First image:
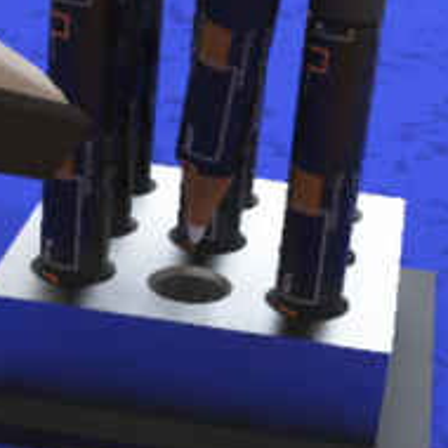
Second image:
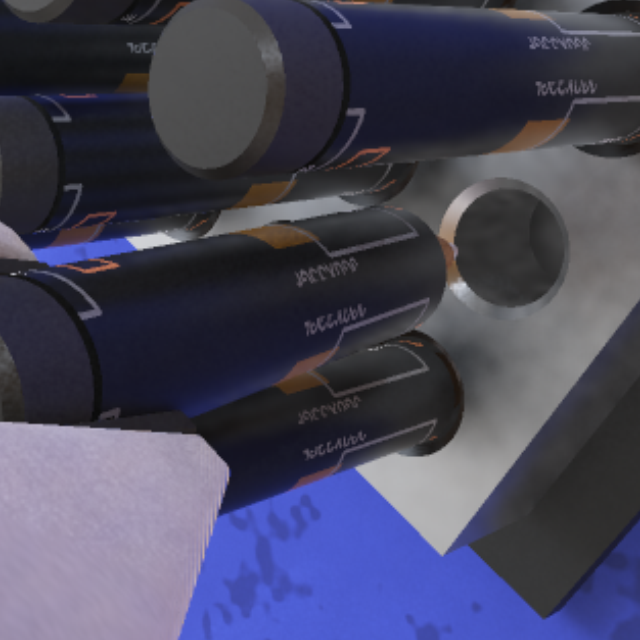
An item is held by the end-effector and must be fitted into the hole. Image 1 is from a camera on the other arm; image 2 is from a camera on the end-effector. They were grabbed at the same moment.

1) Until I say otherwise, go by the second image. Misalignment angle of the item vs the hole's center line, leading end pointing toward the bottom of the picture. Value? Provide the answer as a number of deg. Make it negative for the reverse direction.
-2
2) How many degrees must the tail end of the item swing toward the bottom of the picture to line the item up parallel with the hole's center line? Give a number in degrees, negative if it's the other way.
-2
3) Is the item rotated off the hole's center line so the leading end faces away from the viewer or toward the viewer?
Away
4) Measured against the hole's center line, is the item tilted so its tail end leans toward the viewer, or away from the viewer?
Toward
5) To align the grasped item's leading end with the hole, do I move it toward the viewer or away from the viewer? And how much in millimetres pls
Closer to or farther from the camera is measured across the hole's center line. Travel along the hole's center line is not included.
1.2 mm toward
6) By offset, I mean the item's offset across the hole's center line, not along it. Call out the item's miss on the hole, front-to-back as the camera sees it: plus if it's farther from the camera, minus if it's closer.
+1.2 mm
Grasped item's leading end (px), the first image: (193, 242)
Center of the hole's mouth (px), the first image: (189, 284)
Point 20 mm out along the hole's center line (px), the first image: (197, 198)
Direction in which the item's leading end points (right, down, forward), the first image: [-0.19, 0.79, 0.59]
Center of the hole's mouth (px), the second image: (501, 249)
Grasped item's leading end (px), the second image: (452, 250)
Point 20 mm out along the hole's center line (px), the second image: (413, 266)
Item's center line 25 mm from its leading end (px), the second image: (367, 275)
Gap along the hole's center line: 9.3 mm
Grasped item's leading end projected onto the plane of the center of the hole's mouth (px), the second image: (491, 243)
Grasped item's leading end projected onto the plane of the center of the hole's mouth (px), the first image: (190, 281)
